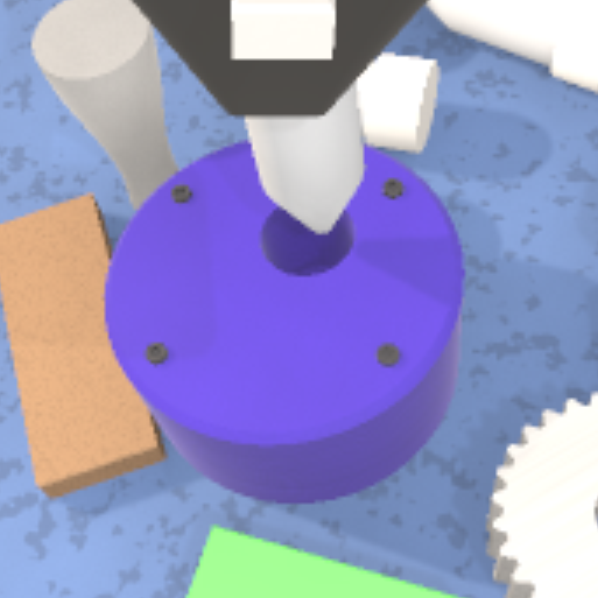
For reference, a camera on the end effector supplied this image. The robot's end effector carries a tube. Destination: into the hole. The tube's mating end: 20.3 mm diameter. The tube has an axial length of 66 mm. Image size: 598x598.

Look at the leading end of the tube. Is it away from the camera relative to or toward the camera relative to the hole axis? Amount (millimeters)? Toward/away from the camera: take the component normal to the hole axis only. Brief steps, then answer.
Bottom at (321, 223), hole at (307, 235)
Gap along the axis ≈ 6.5 mm
Pushed straight in, it lands at (324, 240)
Its miss has a component of 8.9 px toward the camera
Scale that way ≈ 3.81 px/mm
Offset = 8.9 / 3.81 = 2.3 mm
So: 2.3 mm toward
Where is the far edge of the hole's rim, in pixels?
(300, 197)
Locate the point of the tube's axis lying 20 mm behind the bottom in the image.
(311, 163)
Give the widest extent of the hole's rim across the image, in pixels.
95
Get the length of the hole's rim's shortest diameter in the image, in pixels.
78
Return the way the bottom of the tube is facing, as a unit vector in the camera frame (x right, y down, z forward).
[0.15, 0.46, 0.88]
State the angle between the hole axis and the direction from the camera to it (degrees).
35
